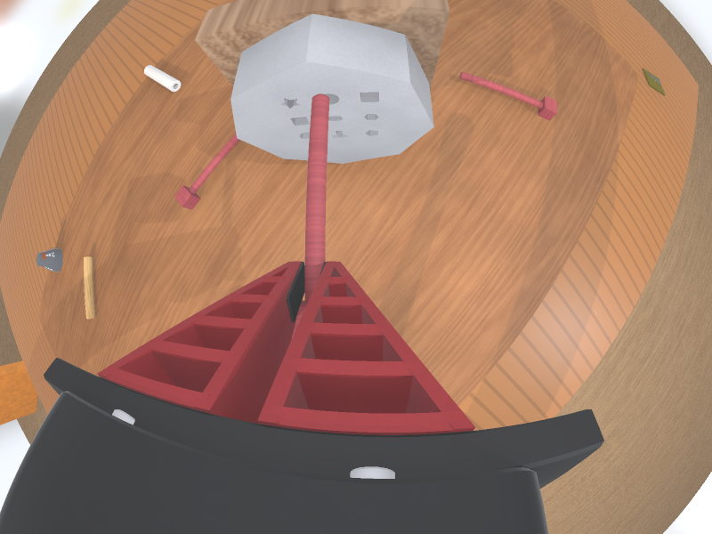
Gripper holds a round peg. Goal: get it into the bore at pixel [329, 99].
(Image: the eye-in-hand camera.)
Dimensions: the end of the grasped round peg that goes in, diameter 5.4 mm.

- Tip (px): (320,97)
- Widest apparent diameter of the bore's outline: 20 px
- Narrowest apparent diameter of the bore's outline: 11 px
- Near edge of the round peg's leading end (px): (321,93)
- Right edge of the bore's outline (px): (339,99)
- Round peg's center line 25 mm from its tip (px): (317,170)
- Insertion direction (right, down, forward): [0.00, -1.00, 0.01]
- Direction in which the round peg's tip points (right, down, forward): [0.00, -1.00, 0.01]
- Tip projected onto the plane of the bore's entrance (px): (322,80)
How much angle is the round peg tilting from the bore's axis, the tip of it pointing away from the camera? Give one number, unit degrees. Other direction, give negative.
0
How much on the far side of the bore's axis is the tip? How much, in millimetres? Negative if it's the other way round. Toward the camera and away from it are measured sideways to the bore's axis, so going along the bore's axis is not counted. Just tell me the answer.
-11.5
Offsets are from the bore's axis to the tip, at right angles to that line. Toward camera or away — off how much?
11.5 mm toward the camera.
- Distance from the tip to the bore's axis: 11.8 mm
